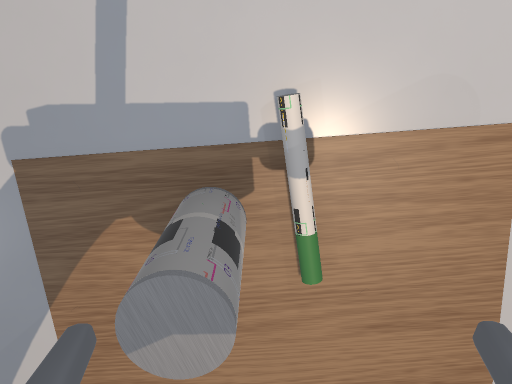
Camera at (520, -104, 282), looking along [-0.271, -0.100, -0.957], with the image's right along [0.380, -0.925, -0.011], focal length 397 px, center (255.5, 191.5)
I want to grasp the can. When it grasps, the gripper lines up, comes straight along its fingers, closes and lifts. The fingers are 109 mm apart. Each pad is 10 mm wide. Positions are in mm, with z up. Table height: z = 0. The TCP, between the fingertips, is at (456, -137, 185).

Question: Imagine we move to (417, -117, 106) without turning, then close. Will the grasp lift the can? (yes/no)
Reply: yes
